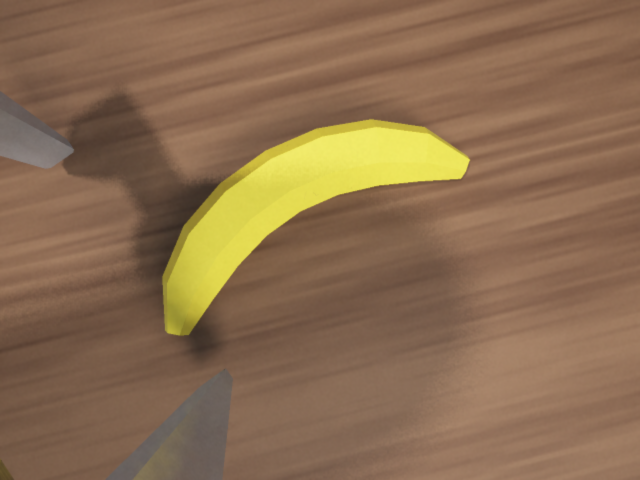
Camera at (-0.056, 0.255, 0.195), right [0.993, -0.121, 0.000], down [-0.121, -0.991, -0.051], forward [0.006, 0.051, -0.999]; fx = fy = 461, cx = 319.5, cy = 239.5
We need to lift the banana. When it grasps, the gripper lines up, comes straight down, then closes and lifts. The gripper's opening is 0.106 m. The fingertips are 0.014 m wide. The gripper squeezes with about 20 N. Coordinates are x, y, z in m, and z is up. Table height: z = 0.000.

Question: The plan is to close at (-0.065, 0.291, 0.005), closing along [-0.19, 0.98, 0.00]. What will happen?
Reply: It's held firmly, and lifts cleanly.
